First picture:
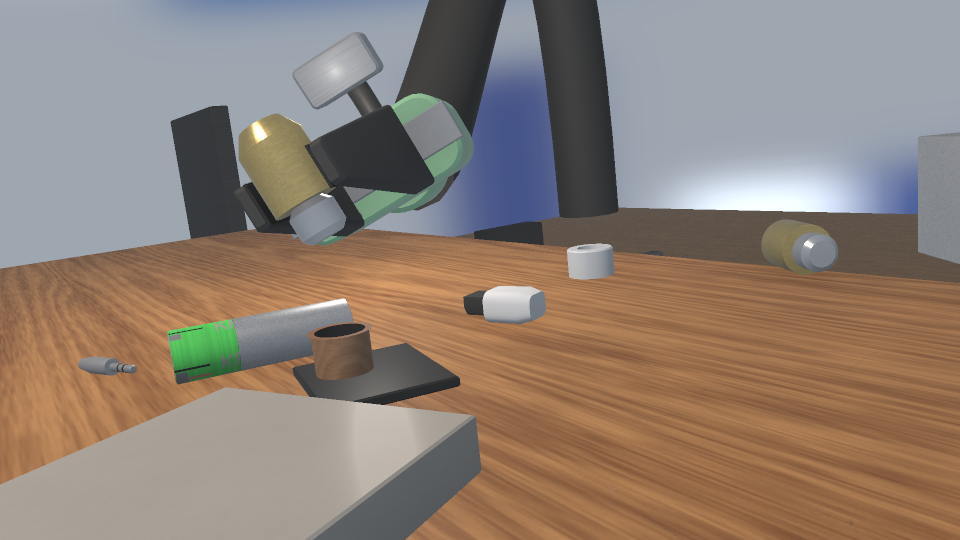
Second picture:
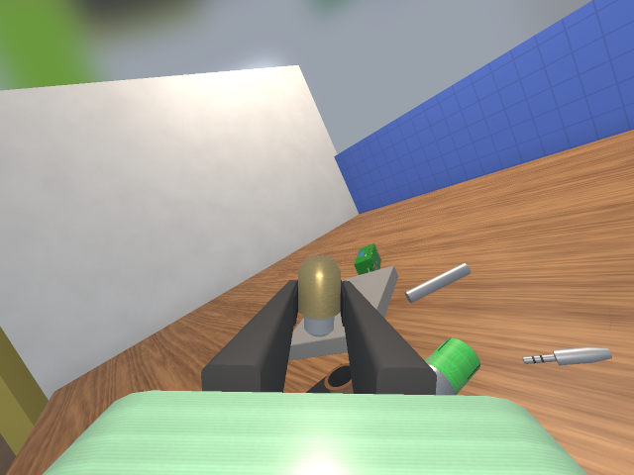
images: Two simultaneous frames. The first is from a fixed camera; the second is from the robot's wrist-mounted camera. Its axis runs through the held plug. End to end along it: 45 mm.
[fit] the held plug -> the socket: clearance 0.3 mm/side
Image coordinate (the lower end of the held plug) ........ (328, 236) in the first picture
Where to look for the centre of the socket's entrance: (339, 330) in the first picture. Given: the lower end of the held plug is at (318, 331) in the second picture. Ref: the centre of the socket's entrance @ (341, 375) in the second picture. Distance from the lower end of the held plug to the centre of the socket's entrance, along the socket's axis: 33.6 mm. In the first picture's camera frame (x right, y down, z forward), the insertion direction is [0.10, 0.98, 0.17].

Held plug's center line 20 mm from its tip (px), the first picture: (298, 187)
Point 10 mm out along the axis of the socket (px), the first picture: (335, 303)
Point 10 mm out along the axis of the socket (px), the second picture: (334, 362)
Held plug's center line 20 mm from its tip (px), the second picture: (319, 299)
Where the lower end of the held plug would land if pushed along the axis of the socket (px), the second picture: (341, 378)
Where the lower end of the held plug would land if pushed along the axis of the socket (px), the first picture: (341, 328)

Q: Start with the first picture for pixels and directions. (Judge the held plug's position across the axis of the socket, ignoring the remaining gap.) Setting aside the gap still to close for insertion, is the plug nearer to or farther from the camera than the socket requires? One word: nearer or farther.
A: farther

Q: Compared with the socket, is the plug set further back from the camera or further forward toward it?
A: Further back

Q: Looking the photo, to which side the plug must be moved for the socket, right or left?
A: Left

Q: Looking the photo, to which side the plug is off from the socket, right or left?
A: Right

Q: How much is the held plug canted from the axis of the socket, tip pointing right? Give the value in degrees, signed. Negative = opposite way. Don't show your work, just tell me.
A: 24

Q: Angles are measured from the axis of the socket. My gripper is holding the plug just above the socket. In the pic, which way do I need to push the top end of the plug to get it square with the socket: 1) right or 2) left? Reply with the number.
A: 1

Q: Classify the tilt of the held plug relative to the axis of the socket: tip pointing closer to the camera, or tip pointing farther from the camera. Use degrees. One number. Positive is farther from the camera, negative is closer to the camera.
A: -9
